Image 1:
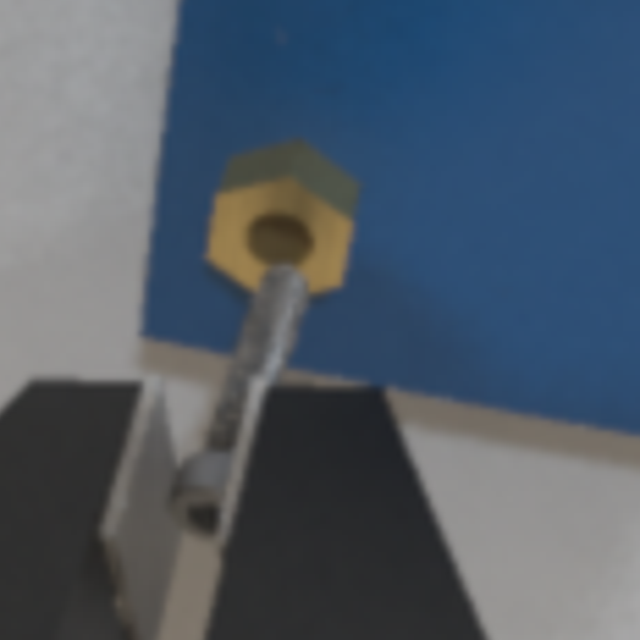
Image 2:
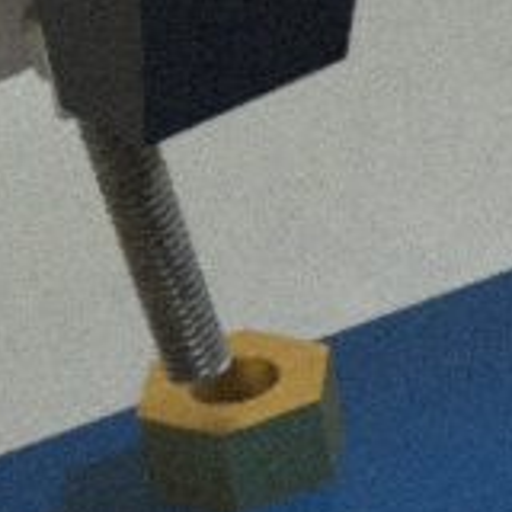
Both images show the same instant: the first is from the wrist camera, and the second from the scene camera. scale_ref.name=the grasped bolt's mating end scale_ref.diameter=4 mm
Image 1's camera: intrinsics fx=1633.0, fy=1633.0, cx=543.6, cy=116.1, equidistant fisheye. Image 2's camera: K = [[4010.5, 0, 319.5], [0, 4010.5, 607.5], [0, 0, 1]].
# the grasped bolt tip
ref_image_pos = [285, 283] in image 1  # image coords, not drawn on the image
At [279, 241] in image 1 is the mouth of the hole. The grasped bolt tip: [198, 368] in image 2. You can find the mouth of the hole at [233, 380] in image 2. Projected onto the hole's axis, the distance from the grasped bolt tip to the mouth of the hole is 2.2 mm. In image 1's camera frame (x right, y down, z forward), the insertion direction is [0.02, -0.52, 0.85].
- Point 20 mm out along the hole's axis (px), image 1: [234, 415]
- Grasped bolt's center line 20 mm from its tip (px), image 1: [221, 481]
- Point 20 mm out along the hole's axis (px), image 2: [171, 63]
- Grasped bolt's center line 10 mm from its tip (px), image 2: [146, 215]
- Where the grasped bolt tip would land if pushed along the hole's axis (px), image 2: [205, 401]
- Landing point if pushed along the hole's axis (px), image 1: [289, 267]
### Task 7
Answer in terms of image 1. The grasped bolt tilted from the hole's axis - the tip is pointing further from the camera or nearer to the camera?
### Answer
Nearer
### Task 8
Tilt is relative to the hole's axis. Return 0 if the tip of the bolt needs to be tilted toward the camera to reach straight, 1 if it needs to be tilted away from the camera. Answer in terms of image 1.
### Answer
1
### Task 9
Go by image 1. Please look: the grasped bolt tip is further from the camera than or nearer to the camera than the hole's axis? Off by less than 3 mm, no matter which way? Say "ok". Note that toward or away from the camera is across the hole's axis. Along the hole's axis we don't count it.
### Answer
ok
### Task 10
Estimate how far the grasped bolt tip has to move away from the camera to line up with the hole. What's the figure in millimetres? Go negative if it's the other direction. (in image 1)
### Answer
-2.2
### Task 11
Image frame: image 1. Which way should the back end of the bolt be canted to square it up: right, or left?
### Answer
It should be canted right.
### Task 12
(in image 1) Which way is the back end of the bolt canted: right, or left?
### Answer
It's canted left.
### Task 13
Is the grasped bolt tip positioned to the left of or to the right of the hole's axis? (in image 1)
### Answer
Right
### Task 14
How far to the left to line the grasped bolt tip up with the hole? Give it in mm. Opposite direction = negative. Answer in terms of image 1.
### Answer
1.3
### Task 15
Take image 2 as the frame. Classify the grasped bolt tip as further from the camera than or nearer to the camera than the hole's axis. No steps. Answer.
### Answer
Nearer
